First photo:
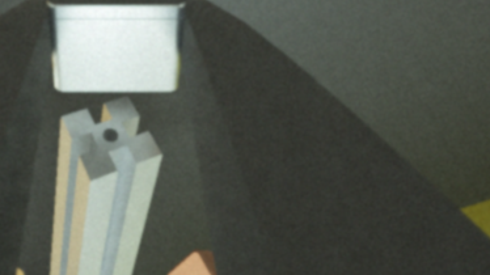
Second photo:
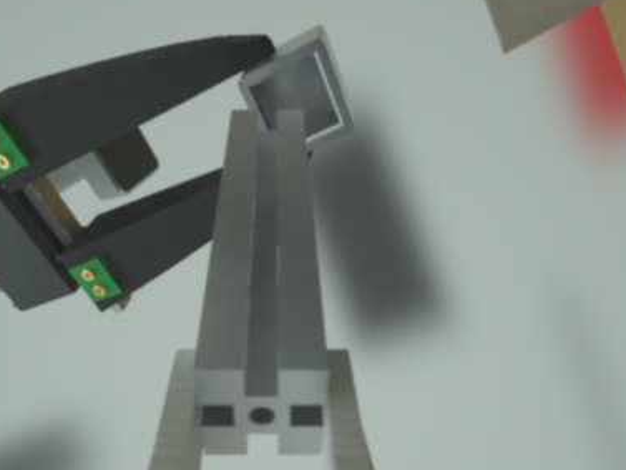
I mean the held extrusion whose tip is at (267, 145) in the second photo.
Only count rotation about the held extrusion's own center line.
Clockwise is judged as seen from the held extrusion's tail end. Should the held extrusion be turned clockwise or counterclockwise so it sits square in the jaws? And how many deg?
0 degrees

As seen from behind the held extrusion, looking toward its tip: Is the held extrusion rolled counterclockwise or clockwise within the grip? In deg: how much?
0 degrees

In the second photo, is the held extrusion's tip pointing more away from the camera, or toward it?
Away
